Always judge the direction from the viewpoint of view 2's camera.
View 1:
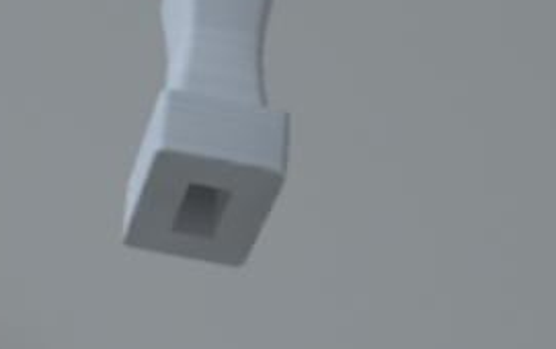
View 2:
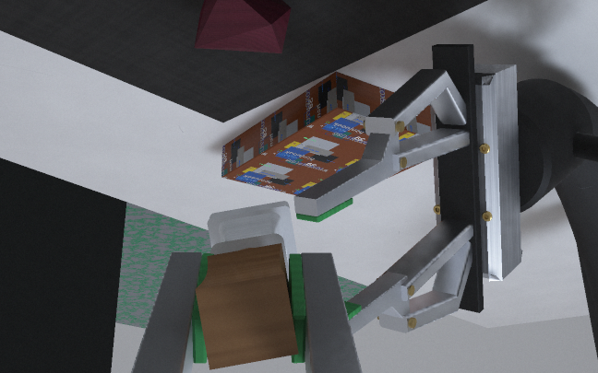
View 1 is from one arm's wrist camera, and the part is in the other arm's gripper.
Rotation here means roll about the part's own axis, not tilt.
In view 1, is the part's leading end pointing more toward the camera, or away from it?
Toward

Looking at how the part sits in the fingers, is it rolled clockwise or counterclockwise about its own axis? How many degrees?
Counterclockwise, 10 deg
